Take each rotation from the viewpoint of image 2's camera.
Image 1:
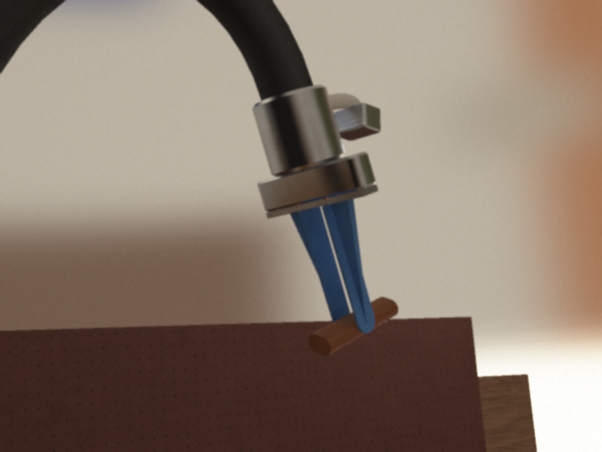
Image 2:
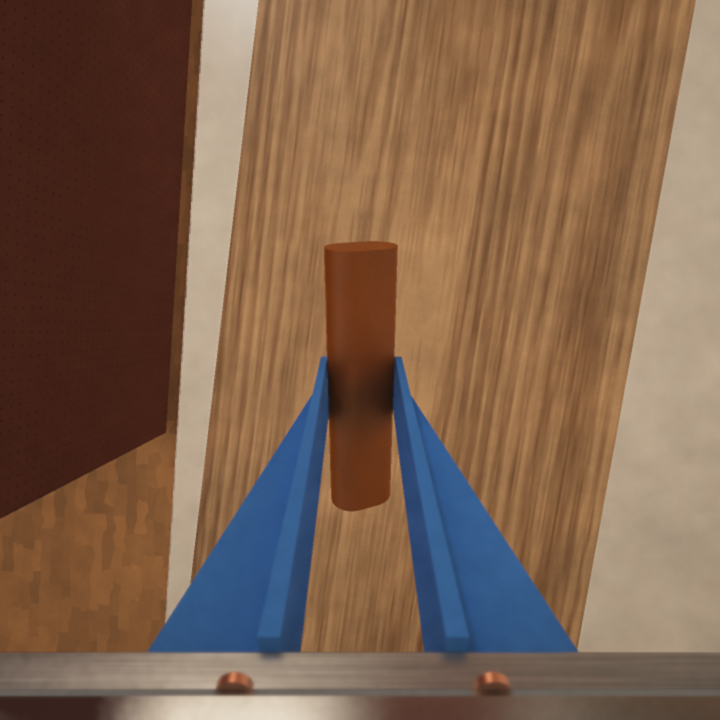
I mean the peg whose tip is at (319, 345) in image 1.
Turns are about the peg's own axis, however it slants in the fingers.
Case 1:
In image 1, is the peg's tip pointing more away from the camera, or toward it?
toward

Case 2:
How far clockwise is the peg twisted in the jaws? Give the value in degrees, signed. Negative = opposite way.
-22

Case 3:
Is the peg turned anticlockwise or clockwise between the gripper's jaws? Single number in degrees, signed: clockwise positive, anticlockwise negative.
-22

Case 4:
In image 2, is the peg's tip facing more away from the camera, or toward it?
away
